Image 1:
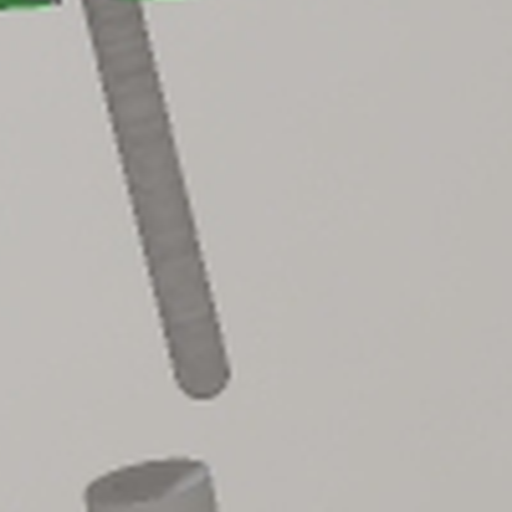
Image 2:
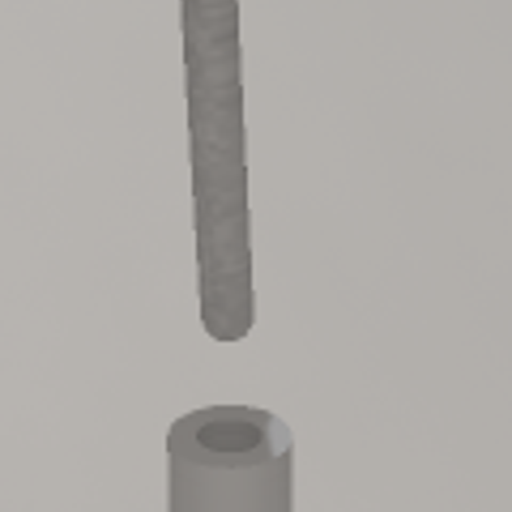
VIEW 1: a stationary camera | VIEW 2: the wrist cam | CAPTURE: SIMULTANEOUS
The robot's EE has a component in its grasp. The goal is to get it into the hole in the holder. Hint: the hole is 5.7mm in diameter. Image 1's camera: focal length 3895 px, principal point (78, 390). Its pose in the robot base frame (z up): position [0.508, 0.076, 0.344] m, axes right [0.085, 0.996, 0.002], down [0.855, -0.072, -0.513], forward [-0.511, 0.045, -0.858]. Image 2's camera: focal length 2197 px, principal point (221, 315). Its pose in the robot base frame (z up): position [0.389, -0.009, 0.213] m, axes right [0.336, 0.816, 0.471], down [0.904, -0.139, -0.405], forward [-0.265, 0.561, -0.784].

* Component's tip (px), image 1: (208, 398)
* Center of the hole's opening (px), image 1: (146, 481)
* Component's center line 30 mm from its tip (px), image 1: (126, 63)
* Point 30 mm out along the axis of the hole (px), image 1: (76, 136)
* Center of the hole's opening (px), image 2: (229, 435)
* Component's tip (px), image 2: (228, 338)
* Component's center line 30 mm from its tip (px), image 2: (210, 24)
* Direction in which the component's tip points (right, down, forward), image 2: [0.05, 0.88, 0.47]
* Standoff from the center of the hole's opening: 3.1 mm
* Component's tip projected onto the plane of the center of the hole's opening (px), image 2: (228, 368)
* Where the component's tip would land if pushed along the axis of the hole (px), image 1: (215, 431)
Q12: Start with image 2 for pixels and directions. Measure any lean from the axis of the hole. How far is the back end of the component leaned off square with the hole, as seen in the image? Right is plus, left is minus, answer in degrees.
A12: -3°
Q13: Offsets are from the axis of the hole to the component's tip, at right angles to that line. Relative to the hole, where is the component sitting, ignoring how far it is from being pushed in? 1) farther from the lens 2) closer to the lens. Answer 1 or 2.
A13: 1
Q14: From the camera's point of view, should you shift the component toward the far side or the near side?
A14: The near side
